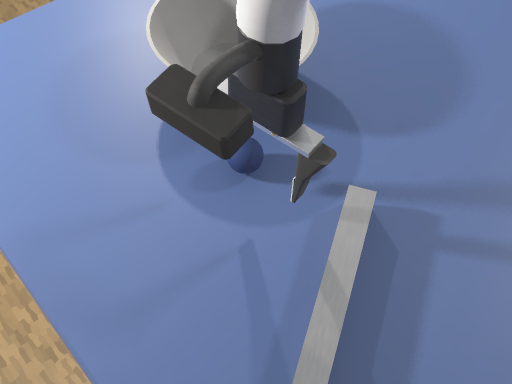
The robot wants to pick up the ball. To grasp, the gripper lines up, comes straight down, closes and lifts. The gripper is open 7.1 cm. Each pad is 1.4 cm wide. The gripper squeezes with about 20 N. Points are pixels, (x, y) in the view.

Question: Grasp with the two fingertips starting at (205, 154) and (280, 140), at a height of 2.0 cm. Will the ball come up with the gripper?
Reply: Yes.
